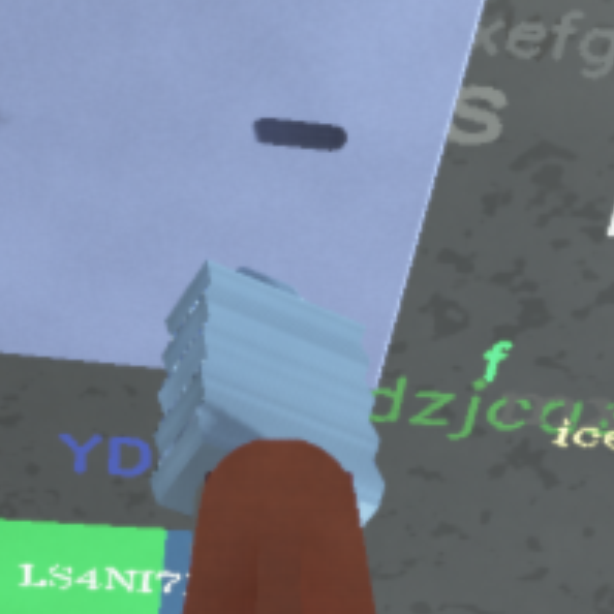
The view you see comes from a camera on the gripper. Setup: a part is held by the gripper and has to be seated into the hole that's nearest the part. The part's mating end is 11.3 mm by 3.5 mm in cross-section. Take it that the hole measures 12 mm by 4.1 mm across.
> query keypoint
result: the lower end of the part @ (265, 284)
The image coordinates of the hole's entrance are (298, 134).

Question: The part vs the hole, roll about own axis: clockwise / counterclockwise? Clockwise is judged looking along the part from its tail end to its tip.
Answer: Clockwise

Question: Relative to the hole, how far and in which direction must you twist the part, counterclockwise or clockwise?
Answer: Twist it 21° counterclockwise.

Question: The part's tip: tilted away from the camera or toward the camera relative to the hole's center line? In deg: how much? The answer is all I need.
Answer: Away, 4°

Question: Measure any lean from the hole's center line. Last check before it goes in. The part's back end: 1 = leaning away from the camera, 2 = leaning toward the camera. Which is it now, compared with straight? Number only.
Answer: 2

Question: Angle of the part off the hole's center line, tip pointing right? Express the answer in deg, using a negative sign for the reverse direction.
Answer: -1

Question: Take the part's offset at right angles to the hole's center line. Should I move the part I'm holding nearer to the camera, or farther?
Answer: I should move it nearer.

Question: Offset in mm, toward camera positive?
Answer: -5.7 mm
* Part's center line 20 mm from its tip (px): (267, 436)
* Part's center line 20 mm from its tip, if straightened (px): (264, 446)
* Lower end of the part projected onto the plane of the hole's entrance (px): (266, 171)
